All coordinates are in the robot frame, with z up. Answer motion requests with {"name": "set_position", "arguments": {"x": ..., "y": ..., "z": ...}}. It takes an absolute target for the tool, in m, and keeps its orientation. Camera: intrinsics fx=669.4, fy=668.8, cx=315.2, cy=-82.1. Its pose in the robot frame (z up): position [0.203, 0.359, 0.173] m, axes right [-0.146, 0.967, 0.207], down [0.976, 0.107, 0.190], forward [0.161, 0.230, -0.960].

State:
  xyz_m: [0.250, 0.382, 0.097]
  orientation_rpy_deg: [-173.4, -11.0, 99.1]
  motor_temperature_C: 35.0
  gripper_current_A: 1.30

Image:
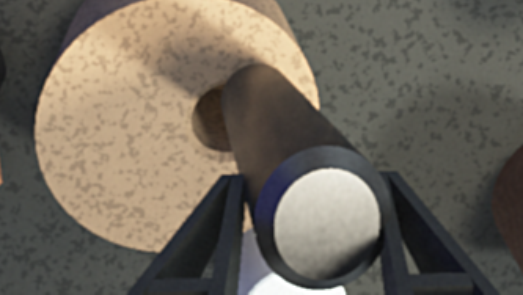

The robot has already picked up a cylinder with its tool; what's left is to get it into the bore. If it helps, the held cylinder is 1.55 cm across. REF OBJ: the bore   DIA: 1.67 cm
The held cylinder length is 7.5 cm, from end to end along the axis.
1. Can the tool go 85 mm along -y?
{"name": "set_position", "arguments": {"x": 0.250, "y": 0.297, "z": 0.097}}
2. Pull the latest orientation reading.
[-173.4, -11.0, 99.1]
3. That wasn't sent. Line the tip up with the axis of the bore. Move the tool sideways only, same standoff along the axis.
{"name": "set_position", "arguments": {"x": 0.257, "y": 0.377, "z": 0.097}}
